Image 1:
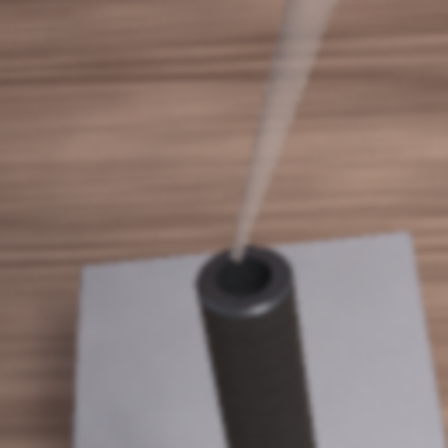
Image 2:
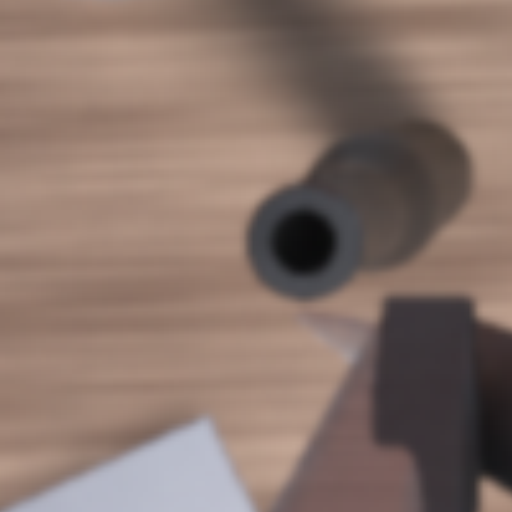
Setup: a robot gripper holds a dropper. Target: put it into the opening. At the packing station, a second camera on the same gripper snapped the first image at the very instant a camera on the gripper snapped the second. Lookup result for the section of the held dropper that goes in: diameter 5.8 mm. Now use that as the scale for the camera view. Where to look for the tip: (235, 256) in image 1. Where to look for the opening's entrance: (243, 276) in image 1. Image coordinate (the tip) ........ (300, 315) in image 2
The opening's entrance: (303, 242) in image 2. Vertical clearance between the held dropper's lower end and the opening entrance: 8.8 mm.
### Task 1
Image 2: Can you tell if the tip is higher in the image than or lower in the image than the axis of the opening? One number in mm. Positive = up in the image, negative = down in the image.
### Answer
-5.8
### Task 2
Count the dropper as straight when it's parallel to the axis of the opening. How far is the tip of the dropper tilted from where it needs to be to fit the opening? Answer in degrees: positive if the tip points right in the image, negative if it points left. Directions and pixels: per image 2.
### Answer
-18.0°
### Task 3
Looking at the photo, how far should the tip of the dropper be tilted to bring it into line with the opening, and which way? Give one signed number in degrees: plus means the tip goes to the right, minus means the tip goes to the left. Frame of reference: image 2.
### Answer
18.0°
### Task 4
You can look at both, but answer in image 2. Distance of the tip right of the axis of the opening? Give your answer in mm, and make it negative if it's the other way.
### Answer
0.7
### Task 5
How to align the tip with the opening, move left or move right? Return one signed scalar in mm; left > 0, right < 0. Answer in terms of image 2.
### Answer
0.7
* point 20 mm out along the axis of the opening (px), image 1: (222, 136)
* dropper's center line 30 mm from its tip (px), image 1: (301, 30)
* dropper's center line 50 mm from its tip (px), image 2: (443, 378)
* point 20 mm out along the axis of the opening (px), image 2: (276, 258)
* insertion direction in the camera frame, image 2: [0.04, -0.09, 1.00]
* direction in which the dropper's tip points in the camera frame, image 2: [-0.27, -0.08, 0.96]
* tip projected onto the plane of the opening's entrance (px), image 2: (311, 305)
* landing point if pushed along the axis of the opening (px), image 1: (245, 314)
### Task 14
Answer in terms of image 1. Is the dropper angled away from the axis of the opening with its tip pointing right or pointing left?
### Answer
left
